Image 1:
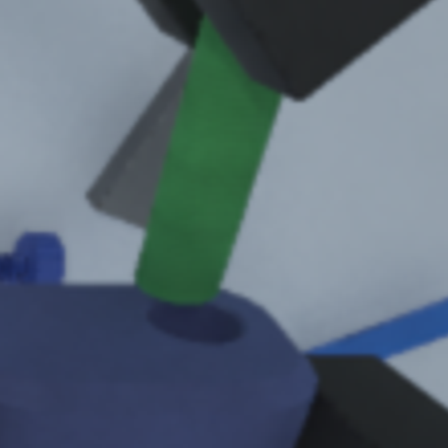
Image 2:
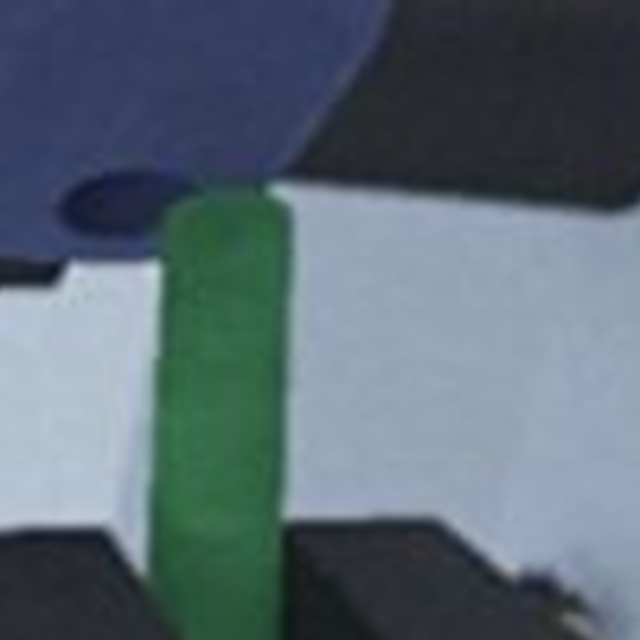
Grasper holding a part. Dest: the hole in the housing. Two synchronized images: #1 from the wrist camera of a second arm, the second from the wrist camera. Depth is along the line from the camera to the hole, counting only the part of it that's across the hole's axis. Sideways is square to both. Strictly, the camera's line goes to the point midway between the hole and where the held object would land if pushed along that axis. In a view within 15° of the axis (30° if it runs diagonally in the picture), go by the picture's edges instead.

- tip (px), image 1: (176, 282)
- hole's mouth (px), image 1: (195, 318)
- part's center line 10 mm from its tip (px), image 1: (206, 182)
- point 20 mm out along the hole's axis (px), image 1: (263, 96)
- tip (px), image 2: (227, 222)
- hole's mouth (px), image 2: (126, 208)
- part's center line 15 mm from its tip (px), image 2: (218, 444)
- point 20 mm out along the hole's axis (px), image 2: (122, 509)
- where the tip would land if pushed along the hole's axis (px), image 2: (227, 218)
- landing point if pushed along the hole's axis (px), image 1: (175, 285)
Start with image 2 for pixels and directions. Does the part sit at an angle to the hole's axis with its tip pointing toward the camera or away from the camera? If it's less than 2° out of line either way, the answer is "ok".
ok
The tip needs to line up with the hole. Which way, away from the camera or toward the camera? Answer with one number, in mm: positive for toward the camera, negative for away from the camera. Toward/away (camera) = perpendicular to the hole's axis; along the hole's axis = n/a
2
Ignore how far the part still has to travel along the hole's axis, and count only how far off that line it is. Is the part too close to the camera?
No.
